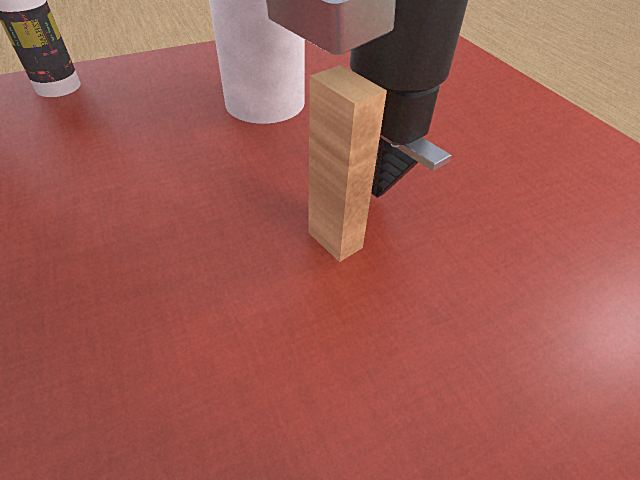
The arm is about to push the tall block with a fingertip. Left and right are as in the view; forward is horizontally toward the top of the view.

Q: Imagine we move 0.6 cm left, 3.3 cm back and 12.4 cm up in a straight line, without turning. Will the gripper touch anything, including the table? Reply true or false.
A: false
